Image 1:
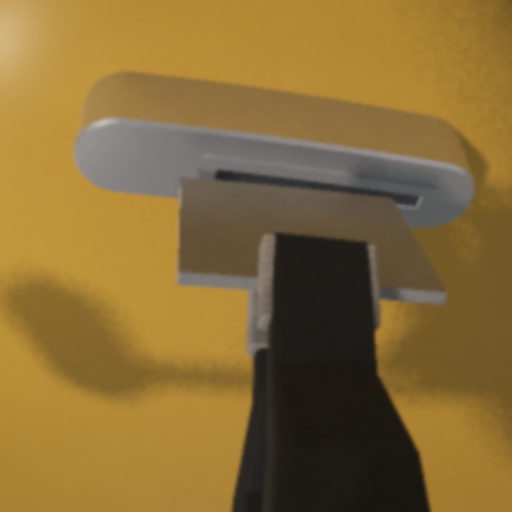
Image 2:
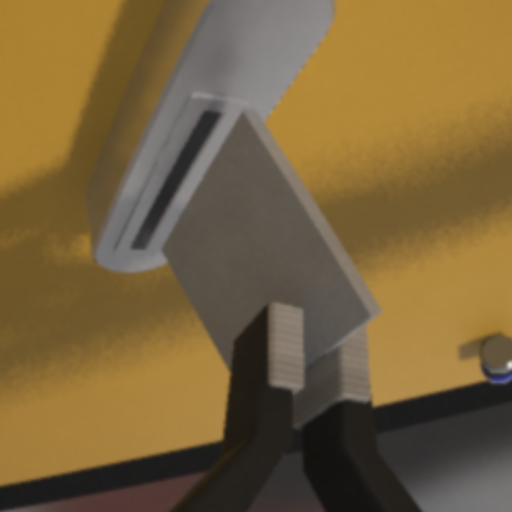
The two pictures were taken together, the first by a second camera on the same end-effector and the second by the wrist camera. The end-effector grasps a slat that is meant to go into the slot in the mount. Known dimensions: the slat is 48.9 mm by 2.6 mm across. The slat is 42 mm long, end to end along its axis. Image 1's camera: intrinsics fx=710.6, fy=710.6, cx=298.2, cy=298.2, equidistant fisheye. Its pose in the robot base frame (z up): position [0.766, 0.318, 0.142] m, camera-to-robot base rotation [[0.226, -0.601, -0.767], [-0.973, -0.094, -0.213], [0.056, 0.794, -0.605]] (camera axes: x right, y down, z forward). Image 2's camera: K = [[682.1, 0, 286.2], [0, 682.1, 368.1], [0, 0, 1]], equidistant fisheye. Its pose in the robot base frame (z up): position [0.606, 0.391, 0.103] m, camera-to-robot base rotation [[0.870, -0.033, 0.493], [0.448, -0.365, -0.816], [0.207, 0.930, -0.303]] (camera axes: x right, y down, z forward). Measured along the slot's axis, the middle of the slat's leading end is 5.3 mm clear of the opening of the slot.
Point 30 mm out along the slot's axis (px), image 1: [331, 288]
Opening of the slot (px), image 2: [170, 189]
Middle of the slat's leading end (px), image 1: [288, 192]
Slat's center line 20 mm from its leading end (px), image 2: [249, 269]
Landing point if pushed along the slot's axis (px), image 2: [196, 165]
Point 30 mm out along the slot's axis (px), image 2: [191, 316]
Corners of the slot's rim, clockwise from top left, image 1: [216, 170], [420, 197], [415, 208], [214, 182]
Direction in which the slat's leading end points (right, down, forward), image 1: [-0.14, -0.53, 0.84]
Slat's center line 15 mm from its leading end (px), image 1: [296, 221]
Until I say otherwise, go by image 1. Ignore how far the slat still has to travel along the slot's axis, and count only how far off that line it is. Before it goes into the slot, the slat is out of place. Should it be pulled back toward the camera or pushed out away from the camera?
Pushed out
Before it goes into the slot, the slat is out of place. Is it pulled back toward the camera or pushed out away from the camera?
Pulled back
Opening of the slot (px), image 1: [320, 189]
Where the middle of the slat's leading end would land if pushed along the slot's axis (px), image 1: [287, 176]
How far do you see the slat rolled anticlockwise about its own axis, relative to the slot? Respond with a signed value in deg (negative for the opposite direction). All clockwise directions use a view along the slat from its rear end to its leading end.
1
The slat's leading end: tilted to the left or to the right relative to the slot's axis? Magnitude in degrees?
Left, 6 deg
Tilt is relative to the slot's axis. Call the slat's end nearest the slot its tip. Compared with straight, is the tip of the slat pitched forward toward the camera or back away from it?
The tip is pitched back away from the camera.
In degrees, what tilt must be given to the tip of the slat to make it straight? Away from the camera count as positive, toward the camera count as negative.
-20°
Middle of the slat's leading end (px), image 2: [200, 186]
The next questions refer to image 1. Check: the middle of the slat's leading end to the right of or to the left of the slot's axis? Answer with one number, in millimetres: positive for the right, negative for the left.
-8
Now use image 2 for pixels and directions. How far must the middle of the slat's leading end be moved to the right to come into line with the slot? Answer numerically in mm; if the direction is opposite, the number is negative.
-6
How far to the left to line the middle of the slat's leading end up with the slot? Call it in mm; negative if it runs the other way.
6
